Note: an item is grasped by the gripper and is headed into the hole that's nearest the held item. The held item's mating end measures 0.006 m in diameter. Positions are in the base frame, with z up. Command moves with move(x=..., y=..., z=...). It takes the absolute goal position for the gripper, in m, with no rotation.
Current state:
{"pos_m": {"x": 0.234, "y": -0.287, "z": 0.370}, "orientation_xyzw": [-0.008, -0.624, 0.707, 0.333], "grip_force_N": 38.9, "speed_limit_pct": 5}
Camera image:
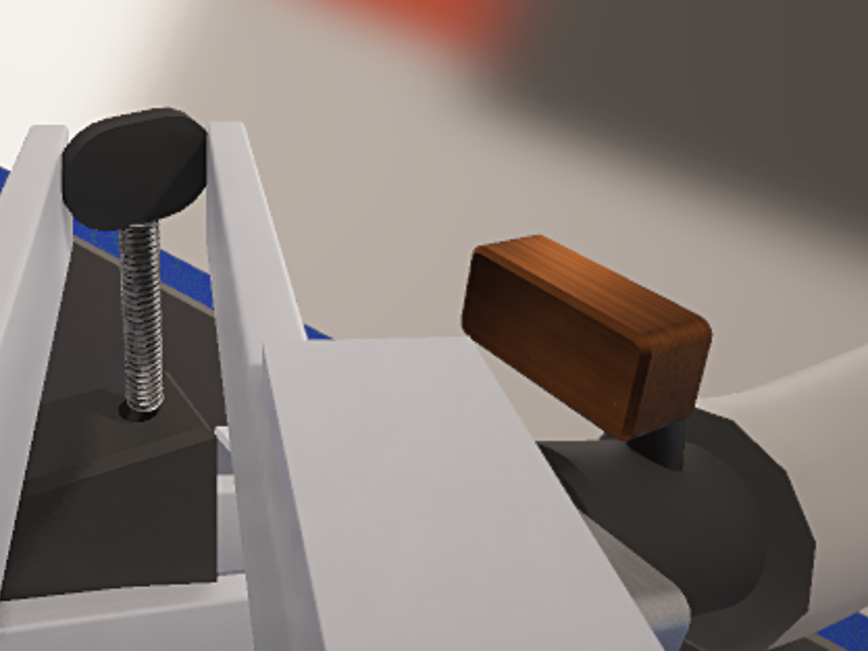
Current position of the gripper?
{"x": 0.234, "y": -0.287, "z": 0.370}
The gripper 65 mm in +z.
move(x=0.234, y=-0.287, z=0.435)
